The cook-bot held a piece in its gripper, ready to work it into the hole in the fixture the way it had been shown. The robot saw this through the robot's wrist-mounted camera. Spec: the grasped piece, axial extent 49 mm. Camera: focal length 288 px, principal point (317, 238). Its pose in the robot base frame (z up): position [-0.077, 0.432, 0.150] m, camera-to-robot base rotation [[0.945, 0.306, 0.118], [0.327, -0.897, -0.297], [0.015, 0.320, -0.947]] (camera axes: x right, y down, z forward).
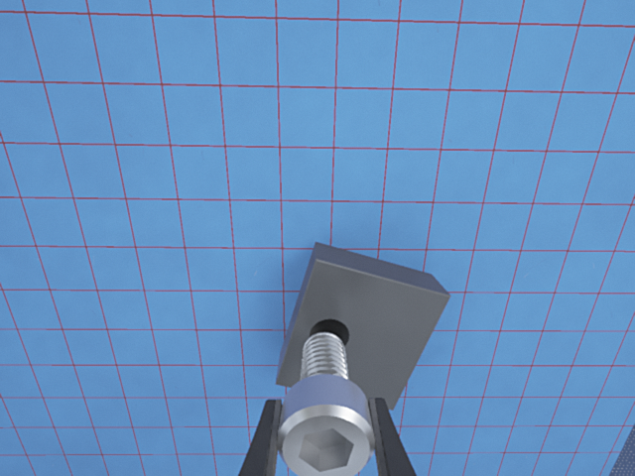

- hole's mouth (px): (329, 336)
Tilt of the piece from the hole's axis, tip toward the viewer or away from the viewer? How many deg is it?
away, 4 degrees
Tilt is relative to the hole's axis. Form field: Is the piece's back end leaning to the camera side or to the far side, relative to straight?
The back end leans 4° to the camera side.
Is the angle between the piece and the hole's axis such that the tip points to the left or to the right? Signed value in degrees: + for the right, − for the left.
1
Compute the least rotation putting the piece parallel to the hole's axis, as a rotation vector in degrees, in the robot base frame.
[3, 2, 0]
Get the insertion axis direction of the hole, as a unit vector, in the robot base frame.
[0.00, 0.00, -1.00]
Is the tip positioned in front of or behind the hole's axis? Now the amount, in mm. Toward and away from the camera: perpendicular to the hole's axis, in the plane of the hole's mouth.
in front, 1.4 mm
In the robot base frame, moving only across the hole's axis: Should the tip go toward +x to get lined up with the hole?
yes
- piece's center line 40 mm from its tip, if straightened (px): (328, 429)
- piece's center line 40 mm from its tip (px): (325, 423)
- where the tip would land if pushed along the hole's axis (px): (323, 334)
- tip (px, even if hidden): (323, 349)
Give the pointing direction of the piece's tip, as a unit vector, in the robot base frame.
[0.04, -0.05, -1.00]
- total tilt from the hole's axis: 4 degrees
